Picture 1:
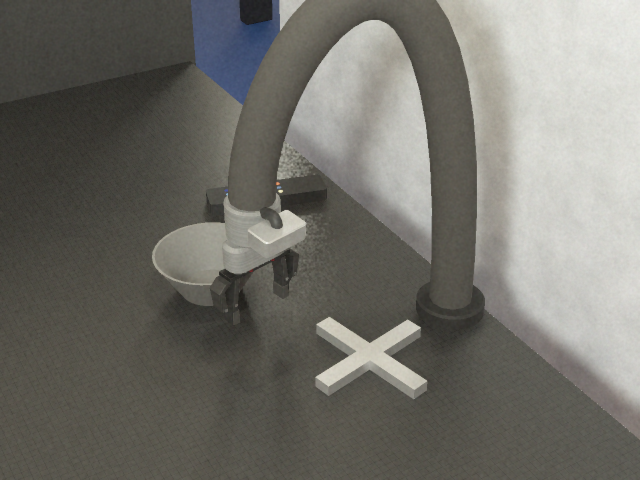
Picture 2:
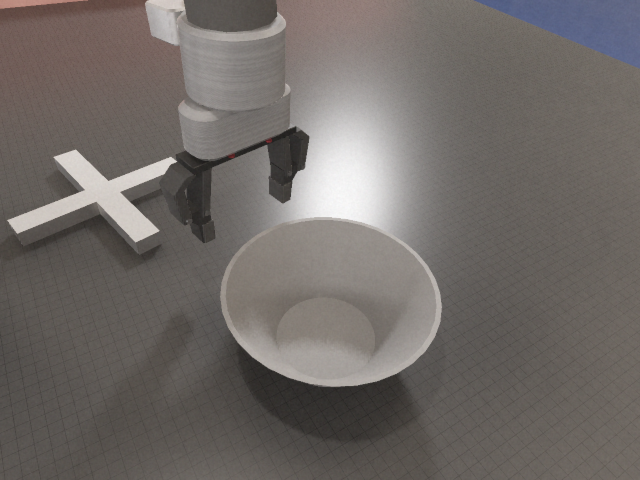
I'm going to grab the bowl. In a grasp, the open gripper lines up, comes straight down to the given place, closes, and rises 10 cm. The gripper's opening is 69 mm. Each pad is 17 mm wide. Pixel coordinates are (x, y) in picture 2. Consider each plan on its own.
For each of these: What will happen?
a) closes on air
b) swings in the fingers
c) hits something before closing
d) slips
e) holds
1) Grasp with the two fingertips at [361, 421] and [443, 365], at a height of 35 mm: d
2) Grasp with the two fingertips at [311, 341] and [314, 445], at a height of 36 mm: b
